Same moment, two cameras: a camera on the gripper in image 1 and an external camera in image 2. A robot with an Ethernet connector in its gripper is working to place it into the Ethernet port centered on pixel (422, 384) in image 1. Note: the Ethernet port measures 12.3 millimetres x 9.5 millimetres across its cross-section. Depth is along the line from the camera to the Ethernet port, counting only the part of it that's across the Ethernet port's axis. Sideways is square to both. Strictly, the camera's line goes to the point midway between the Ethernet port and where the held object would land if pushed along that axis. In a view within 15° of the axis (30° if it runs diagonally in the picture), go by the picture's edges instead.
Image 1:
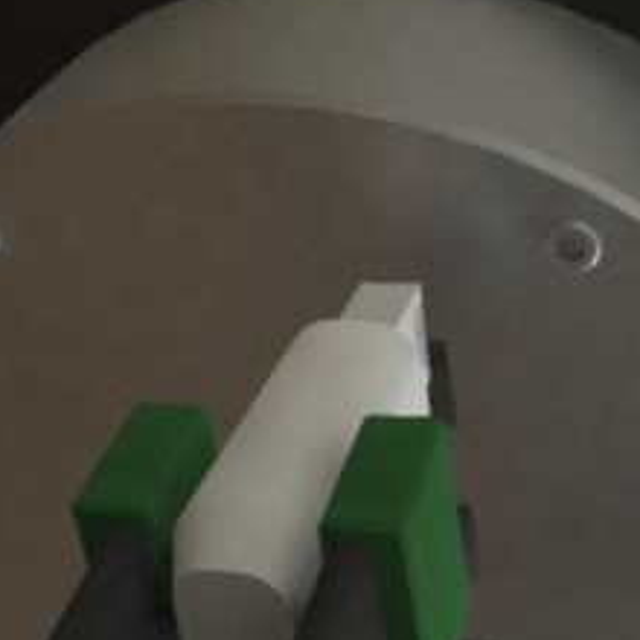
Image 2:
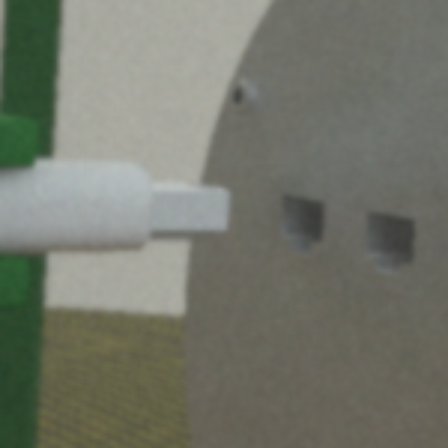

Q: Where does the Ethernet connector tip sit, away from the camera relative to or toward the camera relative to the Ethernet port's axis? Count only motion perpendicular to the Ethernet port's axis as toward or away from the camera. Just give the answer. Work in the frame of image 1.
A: Toward
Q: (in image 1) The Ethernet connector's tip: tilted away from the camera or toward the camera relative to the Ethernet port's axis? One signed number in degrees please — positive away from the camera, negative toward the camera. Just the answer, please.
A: 4
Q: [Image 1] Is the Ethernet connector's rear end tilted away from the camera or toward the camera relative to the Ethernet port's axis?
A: Toward
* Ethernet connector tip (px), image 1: [396, 330]
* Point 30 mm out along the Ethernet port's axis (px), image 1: [363, 540]
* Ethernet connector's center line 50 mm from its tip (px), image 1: [258, 591]
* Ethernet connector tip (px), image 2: [213, 205]
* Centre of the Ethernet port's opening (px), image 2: [302, 219]
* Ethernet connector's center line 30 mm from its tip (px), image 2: [44, 206]
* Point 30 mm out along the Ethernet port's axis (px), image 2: [145, 222]
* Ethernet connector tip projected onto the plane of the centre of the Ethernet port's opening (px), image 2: [259, 205]
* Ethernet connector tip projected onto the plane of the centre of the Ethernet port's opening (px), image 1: [414, 288]
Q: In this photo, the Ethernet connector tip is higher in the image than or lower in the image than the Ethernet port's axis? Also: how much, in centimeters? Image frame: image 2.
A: Higher, 0.25 cm
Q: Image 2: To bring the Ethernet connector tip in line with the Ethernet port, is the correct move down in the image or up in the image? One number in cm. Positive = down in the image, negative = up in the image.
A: 0.25
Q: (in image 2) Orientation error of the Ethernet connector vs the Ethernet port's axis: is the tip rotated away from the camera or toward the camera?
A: Toward
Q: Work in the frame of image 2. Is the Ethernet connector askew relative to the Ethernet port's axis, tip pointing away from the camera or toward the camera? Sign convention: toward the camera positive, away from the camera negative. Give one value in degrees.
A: 5
